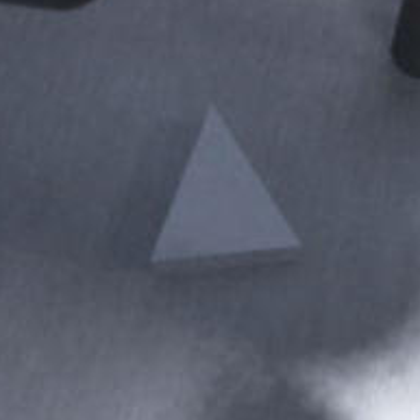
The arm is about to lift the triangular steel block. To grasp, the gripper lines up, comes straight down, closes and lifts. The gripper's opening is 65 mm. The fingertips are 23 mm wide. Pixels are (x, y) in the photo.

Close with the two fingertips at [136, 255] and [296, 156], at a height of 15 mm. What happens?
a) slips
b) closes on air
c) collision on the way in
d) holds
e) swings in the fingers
d
